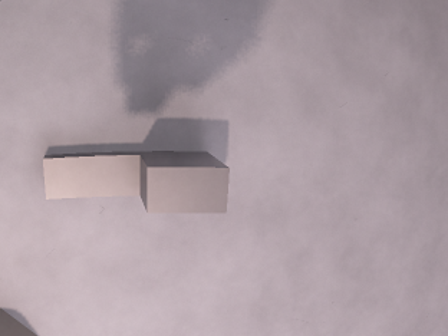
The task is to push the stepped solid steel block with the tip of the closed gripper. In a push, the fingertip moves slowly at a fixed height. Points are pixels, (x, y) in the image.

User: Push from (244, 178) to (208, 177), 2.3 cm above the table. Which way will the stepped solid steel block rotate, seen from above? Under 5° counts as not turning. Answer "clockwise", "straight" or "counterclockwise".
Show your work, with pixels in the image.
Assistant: In the image, it goes mostly left.
The center of mass is at (156, 177).
The push's line passes through the center of mass.
Pushing left, through the center of mass, slides it with almost no turn.
Answer: straight
